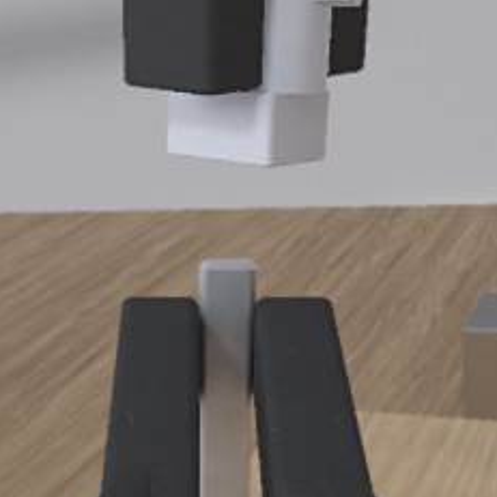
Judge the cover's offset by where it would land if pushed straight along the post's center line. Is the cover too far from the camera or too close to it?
Too far from the camera, by 4.1 mm.

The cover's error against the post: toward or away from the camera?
Away

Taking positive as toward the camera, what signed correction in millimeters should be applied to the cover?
+4.1 mm

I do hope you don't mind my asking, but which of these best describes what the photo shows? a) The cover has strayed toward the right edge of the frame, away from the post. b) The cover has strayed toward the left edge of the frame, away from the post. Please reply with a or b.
a

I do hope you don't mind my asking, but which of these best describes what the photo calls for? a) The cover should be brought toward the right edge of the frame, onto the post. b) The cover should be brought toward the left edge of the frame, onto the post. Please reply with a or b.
b

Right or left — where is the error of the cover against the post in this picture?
Right

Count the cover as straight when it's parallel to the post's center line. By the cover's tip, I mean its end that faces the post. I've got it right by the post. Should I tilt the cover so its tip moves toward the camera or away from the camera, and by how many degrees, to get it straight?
Tip away from the camera, 4°
